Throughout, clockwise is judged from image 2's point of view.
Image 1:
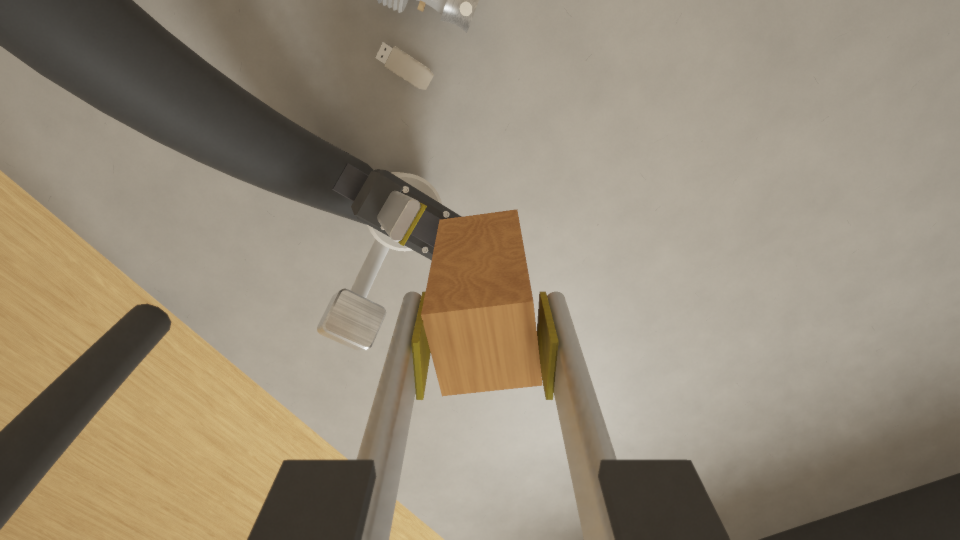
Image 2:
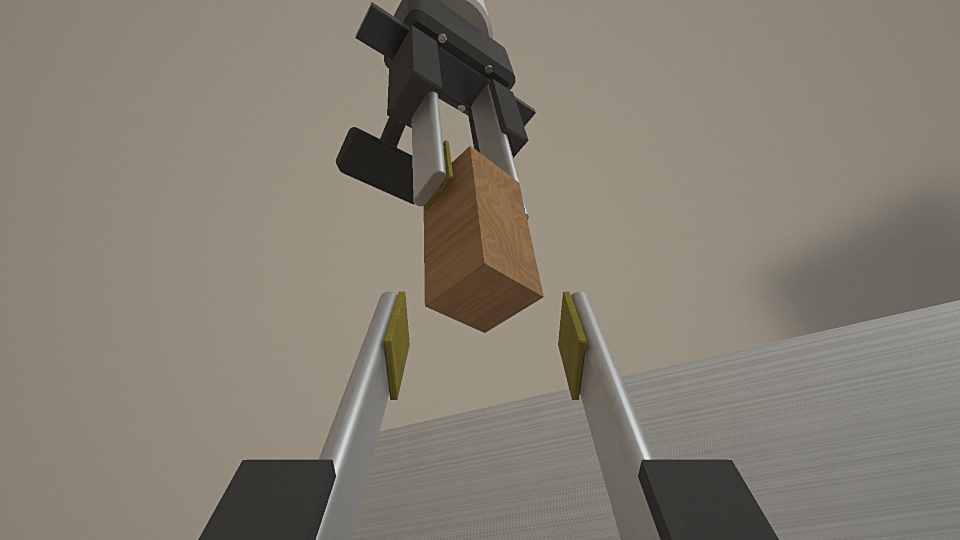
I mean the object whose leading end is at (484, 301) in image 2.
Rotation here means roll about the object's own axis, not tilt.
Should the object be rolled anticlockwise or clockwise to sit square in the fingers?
anticlockwise
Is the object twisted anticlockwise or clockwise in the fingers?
clockwise
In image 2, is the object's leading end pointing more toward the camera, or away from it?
toward
